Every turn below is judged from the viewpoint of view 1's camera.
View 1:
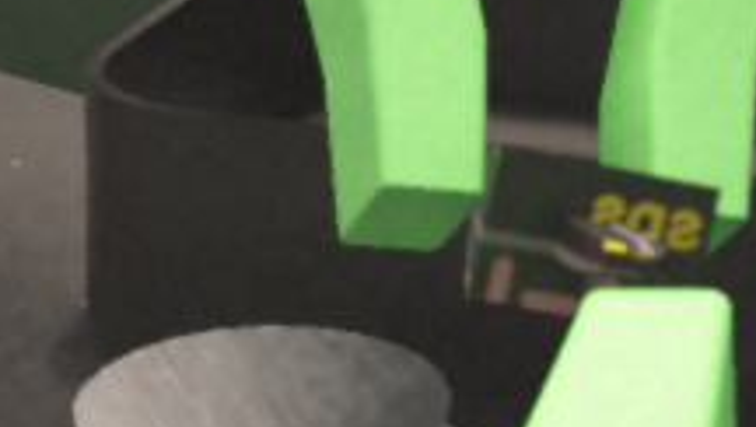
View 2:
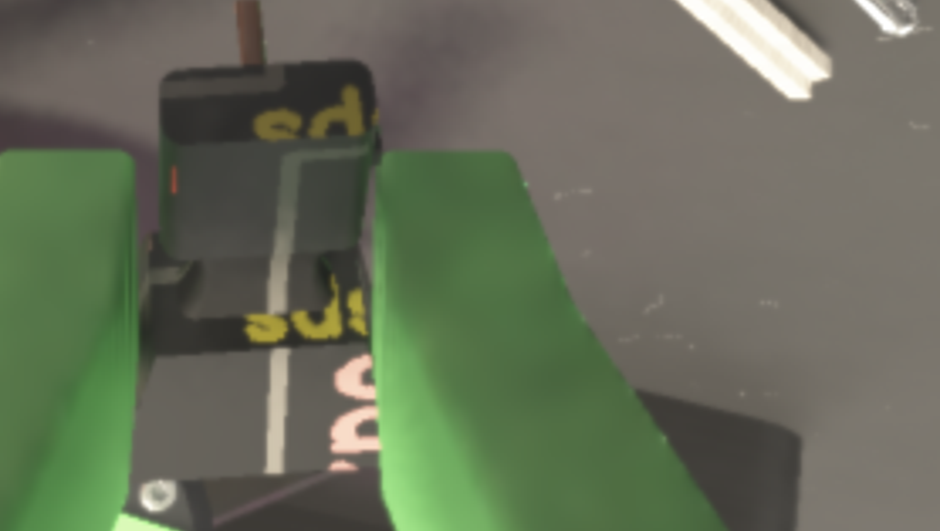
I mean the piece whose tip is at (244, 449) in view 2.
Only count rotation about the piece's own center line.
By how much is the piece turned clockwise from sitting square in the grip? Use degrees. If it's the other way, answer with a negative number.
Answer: 5.1
